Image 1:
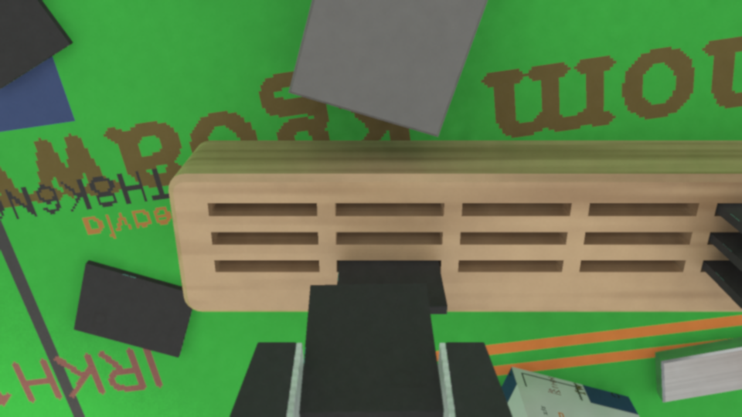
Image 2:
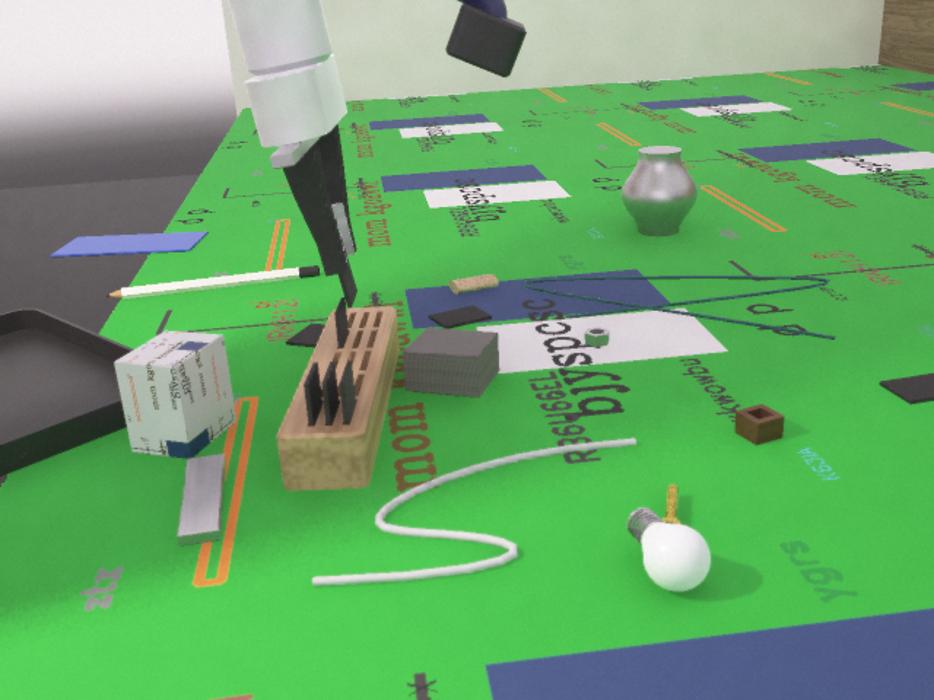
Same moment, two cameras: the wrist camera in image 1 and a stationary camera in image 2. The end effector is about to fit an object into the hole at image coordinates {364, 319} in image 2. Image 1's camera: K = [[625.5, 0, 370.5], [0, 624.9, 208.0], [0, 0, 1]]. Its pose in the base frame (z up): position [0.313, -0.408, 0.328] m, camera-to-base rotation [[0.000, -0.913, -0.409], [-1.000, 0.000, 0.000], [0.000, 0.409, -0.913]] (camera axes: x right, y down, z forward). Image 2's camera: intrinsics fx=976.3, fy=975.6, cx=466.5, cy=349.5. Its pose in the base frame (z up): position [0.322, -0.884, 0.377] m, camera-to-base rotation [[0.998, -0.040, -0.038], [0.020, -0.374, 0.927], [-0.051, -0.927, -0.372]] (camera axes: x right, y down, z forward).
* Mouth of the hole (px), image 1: (264, 238)
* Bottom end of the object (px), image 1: (368, 287)
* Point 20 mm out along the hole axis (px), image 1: (250, 282)
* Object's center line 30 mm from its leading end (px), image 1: (371, 406)
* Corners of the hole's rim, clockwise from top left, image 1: (210, 232), (318, 232), (318, 244), (212, 244)
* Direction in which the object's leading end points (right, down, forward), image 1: [-0.02, -0.57, 0.82]
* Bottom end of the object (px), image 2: (353, 299)
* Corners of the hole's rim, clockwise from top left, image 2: (364, 312), (370, 311), (364, 327), (358, 327)
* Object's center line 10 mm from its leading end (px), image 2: (347, 281)
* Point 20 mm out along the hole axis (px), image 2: (361, 284)
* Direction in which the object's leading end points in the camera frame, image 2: [0.23, 0.90, 0.38]
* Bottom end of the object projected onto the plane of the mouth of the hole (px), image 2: (356, 335)
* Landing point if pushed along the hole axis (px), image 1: (368, 243)
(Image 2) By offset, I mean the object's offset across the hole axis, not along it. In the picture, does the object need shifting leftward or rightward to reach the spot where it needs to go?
It needs shifting rightward.
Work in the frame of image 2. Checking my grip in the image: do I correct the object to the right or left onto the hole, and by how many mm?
Right, 5.0 mm
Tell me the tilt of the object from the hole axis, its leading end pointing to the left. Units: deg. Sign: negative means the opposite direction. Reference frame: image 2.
-10
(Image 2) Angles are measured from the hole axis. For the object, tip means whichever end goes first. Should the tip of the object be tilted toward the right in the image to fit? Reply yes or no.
no
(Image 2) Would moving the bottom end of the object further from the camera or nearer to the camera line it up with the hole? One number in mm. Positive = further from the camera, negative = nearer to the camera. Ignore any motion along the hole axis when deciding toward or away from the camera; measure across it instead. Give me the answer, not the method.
+24.0
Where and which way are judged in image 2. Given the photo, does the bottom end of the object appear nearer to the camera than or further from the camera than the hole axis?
Nearer
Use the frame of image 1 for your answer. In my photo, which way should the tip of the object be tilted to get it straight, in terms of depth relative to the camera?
Away from the camera
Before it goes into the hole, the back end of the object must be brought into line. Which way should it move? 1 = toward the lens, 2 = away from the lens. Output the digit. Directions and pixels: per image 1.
1
